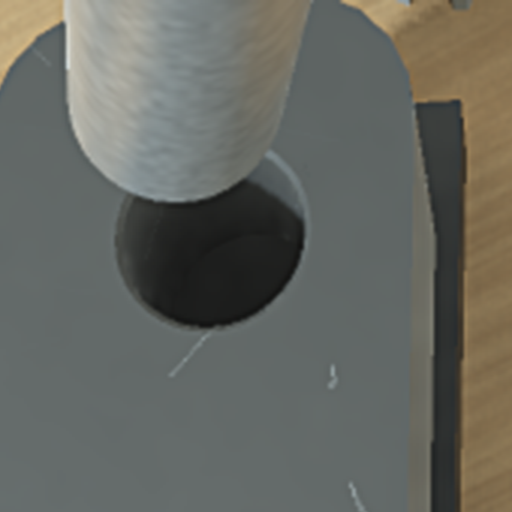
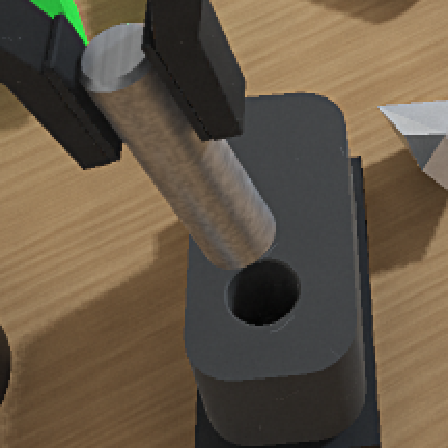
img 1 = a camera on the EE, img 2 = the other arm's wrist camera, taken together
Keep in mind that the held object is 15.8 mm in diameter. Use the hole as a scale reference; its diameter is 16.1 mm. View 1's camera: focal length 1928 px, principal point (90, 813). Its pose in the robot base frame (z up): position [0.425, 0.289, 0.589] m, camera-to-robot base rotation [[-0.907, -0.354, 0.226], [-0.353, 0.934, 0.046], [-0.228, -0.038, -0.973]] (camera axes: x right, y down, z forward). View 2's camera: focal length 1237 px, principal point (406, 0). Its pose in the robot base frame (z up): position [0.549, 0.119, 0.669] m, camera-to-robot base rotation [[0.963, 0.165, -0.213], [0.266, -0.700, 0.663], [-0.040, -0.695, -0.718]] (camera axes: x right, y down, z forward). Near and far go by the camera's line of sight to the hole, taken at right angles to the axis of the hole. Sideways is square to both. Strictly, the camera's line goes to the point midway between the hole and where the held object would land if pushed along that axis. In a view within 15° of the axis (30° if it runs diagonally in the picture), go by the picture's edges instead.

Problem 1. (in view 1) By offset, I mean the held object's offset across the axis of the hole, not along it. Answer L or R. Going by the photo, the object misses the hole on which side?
R
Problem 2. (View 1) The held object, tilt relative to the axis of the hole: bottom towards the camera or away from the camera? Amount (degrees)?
Away, 7°
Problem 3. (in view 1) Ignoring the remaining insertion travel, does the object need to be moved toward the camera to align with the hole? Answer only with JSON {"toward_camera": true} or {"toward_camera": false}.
{"toward_camera": true}
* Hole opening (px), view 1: (211, 233)
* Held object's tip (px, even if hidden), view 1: (174, 102)
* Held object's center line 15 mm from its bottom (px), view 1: (184, 13)
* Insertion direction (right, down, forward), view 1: [0.23, 0.04, 0.97]
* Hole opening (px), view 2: (262, 291)
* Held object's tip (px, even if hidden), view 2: (242, 239)
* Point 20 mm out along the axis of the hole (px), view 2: (250, 241)
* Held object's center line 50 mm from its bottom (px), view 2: (142, 90)
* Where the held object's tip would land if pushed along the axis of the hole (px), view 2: (256, 299)
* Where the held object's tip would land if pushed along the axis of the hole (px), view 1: (226, 212)
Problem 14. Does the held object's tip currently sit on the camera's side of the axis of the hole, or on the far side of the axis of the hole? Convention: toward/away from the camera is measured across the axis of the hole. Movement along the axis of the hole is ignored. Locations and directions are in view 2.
Camera's side
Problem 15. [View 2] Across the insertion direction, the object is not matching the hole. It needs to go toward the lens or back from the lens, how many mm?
Back from the lens, 1.5 mm.
